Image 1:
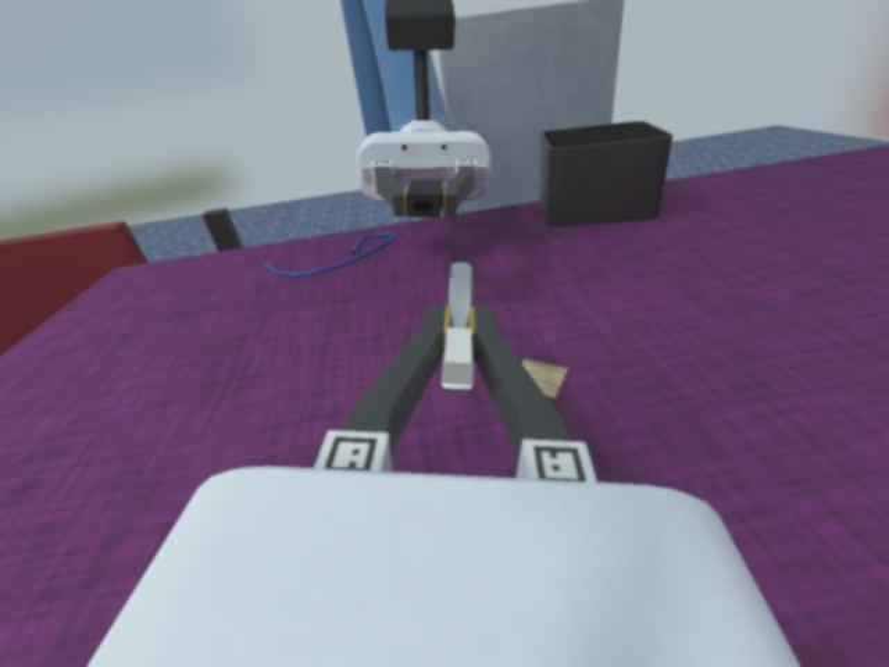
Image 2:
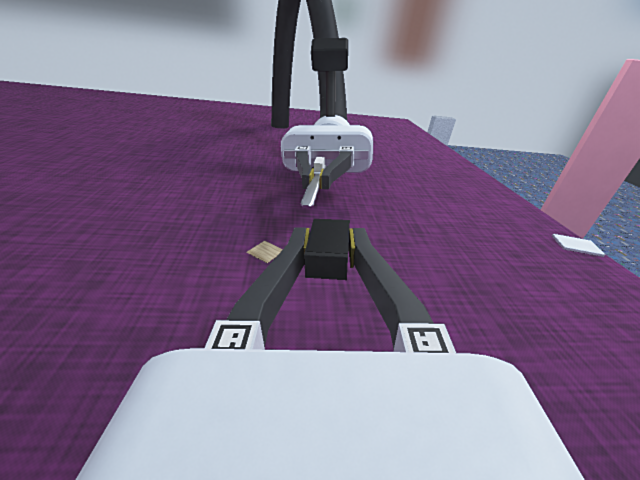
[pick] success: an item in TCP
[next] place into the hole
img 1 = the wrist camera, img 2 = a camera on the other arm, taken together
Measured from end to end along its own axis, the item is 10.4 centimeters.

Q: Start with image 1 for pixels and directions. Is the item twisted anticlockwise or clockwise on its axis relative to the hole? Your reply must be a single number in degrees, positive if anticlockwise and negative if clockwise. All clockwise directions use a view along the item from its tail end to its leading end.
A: -1
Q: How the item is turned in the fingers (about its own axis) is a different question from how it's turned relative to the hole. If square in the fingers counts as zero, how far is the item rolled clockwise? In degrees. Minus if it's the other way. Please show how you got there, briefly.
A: Across its leading end, its midline runs from (455, 264) to (467, 264)
Square in the fingers, that would run from (455, 264) to (467, 264)
So it's rolled about 0°
Final answer: 0
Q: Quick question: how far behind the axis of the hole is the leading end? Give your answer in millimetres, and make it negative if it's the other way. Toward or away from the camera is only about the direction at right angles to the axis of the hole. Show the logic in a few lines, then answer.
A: Image 1: leading end at (461, 264), hole at (423, 206)
Image 2: leading end at (306, 206), hole at (331, 229)
Let g be the gap along the axis, d the offset away from image 1's camera, and s the offset to the right in image 1
s ≈ 27.6 mm
In image 1 it looks 24.3 mm out along the axis: 0.3 g + 0.94 d - 0.15 s = 24.3
In image 2 it looks 16.4 mm out along the axis: 0.52 g - 0.83 d - 0.21 s = 16.4
Solving: g = 60.3 mm, d = 11.0 mm
Final answer: 11.0
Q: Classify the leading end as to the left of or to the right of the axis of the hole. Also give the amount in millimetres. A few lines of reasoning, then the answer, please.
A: Leading end at (461, 264), hole at (423, 206)
Gap along the axis ≈ 60.5 mm
Pushed straight in, it lands at (461, 227)
Its miss has a component of 41.0 px to the right
Scale that way ≈ 1.48 px/mm
Offset = 41.0 / 1.48 = 27.7 mm
Final answer: Right, 27.7 mm
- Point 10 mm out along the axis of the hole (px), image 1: (421, 210)
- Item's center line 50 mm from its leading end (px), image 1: (459, 310)
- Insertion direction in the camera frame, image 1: [0.04, -0.56, 0.83]
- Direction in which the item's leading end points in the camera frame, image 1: [0.05, -0.56, 0.82]
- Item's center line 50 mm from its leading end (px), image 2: (314, 184)
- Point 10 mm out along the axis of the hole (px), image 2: (332, 222)
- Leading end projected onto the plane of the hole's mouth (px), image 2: (292, 246)
